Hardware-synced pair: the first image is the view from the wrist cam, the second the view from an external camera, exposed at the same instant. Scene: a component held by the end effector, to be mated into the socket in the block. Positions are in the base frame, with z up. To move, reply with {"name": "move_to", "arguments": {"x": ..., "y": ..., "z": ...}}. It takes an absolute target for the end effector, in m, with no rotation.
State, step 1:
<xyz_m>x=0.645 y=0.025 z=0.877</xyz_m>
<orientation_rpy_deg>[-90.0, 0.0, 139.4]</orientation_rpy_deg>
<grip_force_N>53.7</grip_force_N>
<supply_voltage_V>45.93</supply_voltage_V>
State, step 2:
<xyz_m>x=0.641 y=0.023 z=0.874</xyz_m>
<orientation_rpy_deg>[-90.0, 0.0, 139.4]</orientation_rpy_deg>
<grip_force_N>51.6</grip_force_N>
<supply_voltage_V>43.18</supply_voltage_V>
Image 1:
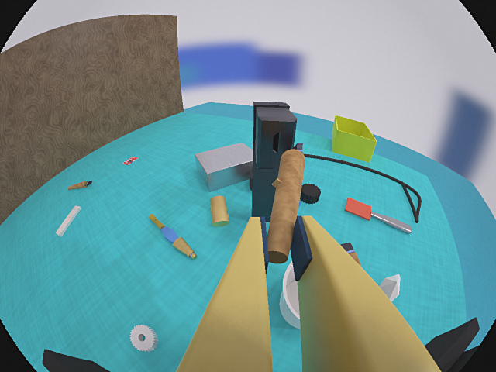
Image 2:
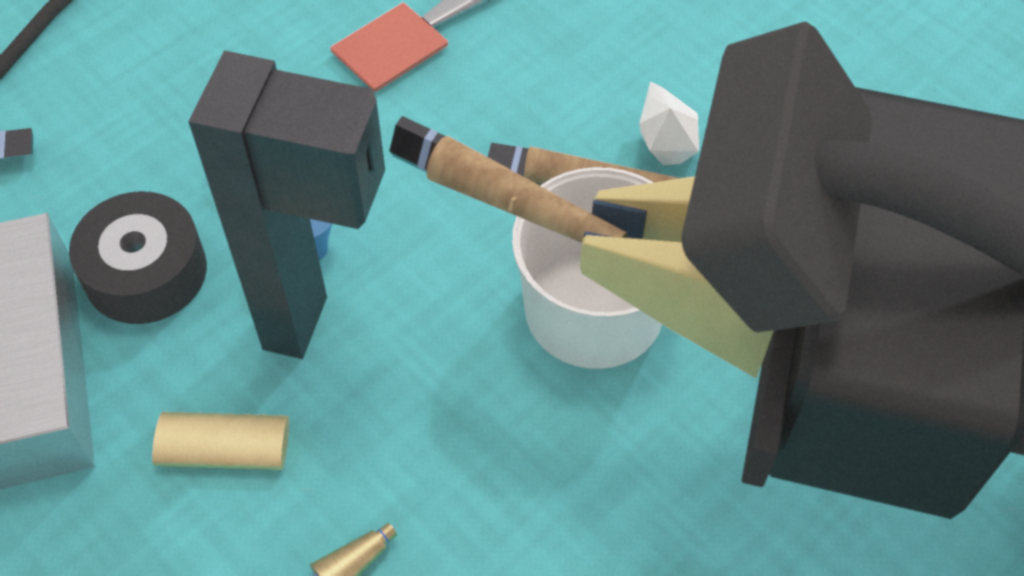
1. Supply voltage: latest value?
43.18 V

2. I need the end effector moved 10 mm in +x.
{"name": "move_to", "arguments": {"x": 0.651, "y": 0.023, "z": 0.874}}

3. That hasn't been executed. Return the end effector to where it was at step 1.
{"name": "move_to", "arguments": {"x": 0.645, "y": 0.025, "z": 0.877}}
